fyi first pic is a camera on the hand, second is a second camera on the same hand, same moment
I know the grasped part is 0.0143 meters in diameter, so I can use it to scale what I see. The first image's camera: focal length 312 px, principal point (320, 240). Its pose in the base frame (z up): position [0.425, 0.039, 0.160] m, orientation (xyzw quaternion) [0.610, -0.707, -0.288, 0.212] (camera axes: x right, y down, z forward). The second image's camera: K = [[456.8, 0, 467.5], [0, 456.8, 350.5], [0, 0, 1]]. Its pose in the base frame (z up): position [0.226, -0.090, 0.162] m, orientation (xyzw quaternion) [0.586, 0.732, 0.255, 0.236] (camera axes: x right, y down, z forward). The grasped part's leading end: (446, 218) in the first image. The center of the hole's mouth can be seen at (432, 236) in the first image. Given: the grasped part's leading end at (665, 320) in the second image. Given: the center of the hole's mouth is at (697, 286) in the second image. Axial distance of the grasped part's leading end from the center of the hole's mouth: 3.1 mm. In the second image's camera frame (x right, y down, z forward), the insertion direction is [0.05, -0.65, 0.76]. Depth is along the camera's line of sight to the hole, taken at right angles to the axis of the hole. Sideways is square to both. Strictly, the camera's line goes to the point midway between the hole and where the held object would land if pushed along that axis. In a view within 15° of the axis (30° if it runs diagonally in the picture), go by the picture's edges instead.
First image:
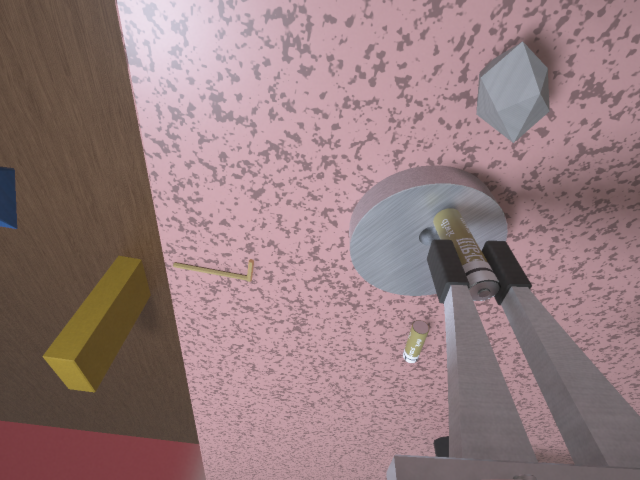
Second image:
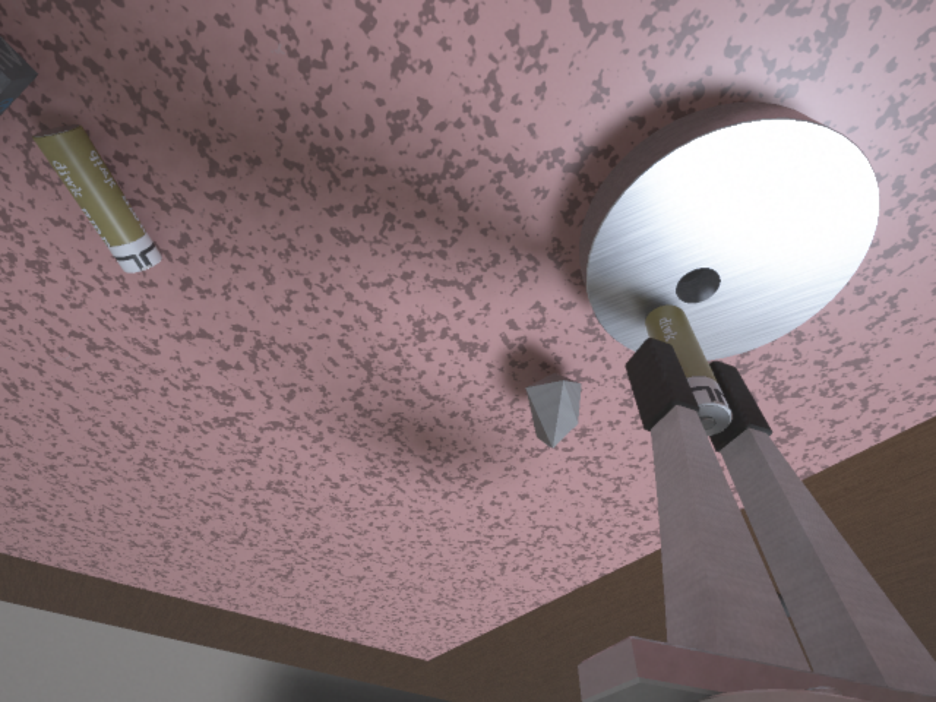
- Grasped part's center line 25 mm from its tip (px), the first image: (462, 250)
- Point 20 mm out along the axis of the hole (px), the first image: (440, 260)
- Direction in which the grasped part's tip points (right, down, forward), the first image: [-0.01, -0.67, 0.74]
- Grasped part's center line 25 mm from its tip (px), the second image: (682, 364)
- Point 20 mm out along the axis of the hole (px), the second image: (718, 319)
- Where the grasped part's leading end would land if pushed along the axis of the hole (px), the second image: (662, 315)
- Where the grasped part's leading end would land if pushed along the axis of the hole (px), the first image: (445, 215)
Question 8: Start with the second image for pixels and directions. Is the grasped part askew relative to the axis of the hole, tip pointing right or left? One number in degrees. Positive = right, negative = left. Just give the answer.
2
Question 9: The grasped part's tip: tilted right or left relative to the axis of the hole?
Right
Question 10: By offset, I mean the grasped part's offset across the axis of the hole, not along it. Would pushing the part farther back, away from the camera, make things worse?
Yes
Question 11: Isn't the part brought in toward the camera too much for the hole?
No
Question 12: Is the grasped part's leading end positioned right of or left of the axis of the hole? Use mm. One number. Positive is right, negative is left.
-14.9
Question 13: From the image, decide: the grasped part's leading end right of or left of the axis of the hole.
Left
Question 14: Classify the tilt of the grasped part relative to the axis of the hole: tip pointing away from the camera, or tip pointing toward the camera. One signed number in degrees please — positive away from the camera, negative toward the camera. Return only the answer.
3
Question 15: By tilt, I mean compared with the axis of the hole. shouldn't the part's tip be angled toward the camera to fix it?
yes
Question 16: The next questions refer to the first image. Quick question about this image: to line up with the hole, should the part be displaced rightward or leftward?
It should be displaced leftward.
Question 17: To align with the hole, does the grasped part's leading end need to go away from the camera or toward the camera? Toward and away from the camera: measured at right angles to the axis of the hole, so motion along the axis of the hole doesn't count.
Away
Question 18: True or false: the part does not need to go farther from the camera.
False
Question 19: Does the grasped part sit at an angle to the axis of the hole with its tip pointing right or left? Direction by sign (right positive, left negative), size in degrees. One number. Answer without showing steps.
-3
